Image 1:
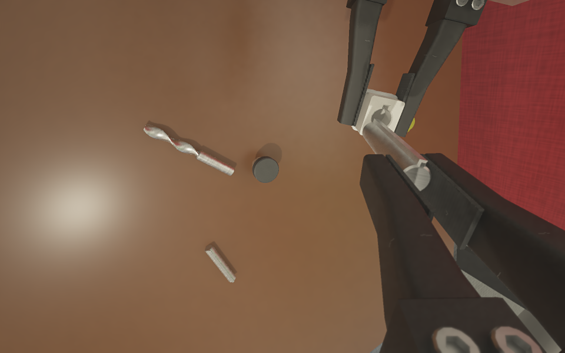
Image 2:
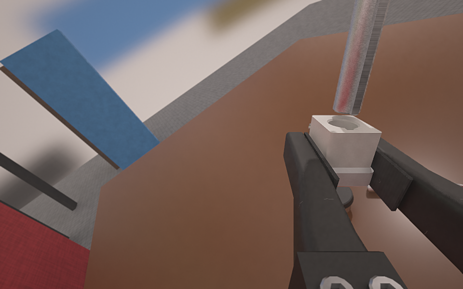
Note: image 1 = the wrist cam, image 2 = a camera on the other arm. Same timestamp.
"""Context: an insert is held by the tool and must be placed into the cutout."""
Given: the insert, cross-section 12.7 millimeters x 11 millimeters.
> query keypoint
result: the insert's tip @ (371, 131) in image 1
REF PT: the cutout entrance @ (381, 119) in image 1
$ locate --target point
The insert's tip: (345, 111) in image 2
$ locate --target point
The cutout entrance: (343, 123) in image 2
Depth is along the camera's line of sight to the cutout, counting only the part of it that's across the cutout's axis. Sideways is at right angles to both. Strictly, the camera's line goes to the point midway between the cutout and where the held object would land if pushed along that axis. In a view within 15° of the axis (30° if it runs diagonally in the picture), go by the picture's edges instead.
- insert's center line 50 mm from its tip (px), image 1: (402, 165)
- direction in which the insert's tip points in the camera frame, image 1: [0.06, -0.45, 0.89]
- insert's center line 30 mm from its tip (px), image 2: (364, 33)
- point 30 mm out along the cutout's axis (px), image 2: (362, 41)
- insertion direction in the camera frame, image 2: [0.00, 0.90, 0.44]
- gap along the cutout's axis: 3.0 mm
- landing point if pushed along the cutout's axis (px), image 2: (344, 117)
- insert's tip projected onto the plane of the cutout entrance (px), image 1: (370, 129)
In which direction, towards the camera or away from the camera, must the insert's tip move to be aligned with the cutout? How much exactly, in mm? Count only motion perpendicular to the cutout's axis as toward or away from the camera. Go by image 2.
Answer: towards, 8.2 mm
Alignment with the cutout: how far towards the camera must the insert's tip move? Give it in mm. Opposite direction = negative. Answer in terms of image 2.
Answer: 8.2
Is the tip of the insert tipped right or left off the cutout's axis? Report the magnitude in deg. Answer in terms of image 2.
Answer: 0°
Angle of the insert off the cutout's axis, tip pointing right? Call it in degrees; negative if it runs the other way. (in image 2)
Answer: 0
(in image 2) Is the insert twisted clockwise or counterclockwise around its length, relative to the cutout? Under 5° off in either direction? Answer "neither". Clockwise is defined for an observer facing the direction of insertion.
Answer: neither
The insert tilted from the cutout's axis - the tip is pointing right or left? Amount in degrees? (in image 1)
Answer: 0°
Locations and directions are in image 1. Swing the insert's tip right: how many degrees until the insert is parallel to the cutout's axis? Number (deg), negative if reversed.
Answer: 0
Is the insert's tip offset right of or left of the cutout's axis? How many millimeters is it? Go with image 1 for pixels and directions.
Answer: left, 5.2 mm
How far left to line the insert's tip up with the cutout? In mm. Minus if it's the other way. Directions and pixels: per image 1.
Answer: -5.2
